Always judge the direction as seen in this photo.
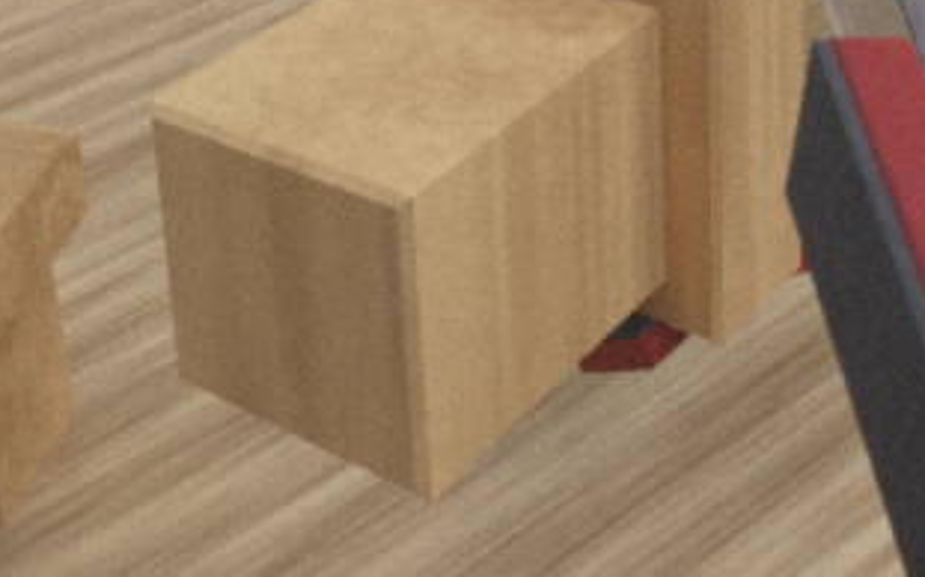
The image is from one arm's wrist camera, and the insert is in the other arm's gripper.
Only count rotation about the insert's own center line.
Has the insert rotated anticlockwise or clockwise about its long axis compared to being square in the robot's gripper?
clockwise
